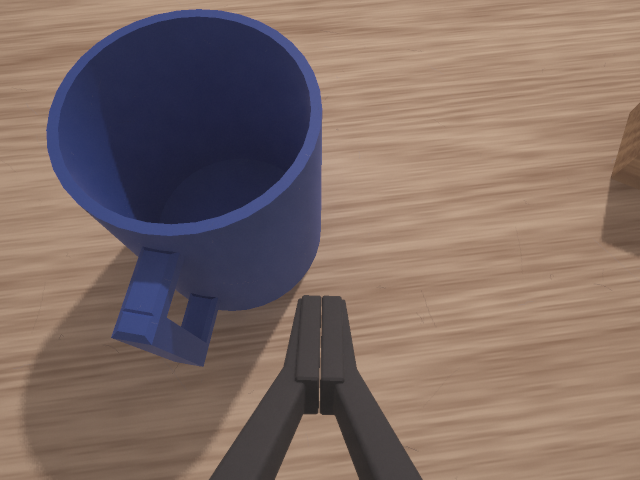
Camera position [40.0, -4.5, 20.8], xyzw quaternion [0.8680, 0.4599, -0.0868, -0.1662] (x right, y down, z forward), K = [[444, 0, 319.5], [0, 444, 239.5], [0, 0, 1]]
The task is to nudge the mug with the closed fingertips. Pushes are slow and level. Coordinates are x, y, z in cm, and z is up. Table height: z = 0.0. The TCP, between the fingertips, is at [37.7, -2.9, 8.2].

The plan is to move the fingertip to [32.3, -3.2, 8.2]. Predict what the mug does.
It slides along with almost no turn.

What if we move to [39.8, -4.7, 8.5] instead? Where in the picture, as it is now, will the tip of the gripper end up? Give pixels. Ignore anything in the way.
[309, 412]

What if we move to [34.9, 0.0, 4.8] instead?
[342, 229]
